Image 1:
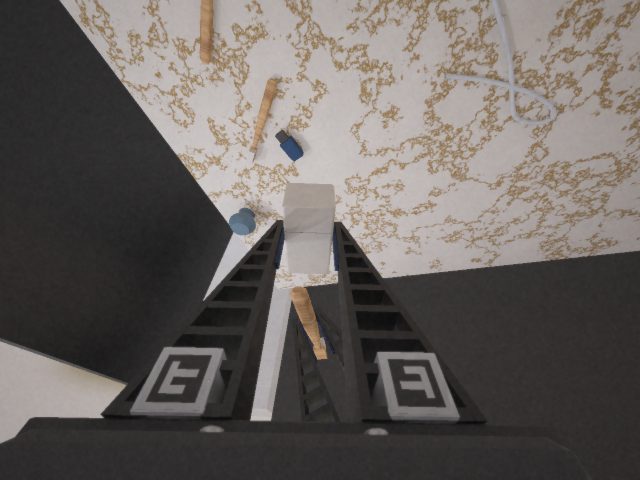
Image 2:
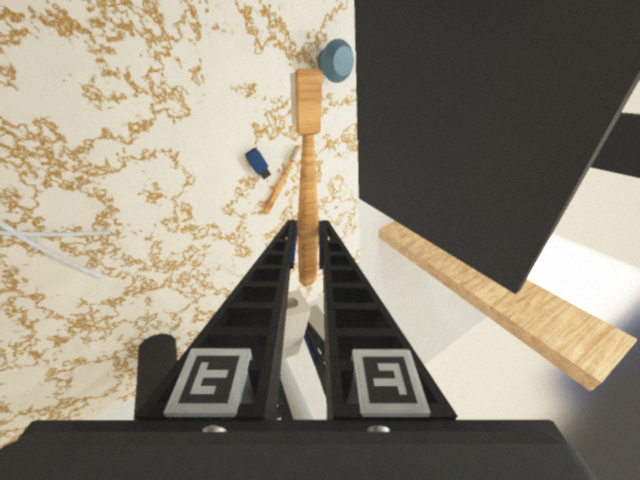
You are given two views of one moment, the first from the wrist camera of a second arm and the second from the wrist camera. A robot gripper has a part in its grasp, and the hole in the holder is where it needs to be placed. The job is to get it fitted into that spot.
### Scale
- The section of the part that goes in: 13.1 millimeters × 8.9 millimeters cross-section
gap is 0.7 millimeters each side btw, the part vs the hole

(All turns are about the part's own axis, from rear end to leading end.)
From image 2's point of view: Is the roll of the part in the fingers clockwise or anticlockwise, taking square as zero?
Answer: anticlockwise
